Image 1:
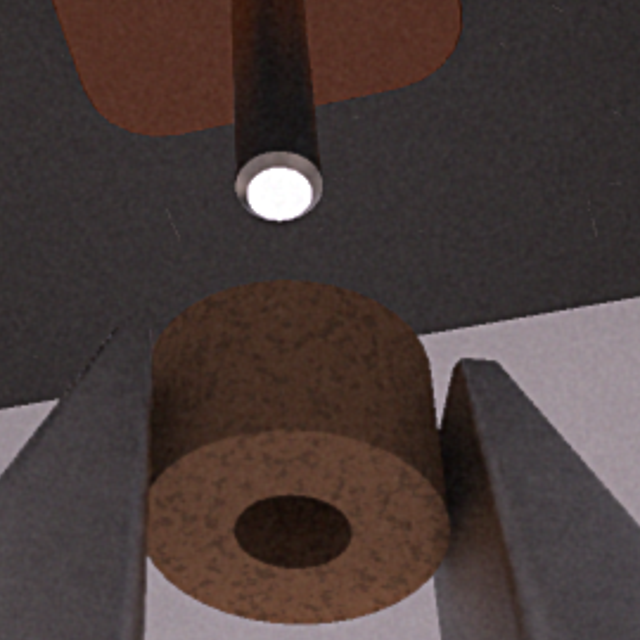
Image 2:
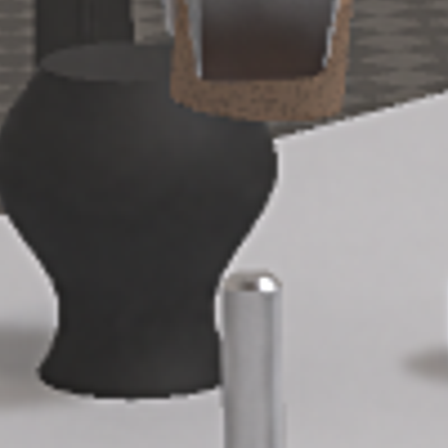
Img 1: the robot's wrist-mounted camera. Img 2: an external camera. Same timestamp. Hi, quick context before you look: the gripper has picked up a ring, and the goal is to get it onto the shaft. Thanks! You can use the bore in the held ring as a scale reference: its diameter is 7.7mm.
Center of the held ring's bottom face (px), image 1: [288, 377]
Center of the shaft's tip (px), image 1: [279, 194]
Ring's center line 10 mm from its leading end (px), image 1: [291, 491]
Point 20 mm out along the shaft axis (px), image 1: [290, 362]
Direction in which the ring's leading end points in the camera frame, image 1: [0.10, -0.58, 0.81]
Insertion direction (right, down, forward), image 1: [0.09, -0.51, 0.86]
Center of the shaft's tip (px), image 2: [251, 275]
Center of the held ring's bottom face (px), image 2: [256, 101]
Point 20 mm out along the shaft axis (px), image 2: [249, 108]
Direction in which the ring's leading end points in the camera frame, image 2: [-0.08, 0.98, 0.15]
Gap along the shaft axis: 20.7 mm
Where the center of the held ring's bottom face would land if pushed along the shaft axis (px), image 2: [258, 275]
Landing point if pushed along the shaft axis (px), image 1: [277, 201]
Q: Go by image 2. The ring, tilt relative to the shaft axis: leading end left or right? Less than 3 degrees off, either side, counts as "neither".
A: Left
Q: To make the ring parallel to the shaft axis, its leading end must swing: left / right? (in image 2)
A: Right
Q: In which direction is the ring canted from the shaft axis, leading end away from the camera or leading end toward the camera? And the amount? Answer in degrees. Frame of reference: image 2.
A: Toward, 0.5 degrees
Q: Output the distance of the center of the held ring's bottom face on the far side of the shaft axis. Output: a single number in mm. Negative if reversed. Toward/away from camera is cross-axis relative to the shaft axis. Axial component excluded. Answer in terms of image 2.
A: 0.0
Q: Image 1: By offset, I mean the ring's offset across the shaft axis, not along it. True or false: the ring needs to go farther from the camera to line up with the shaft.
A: False
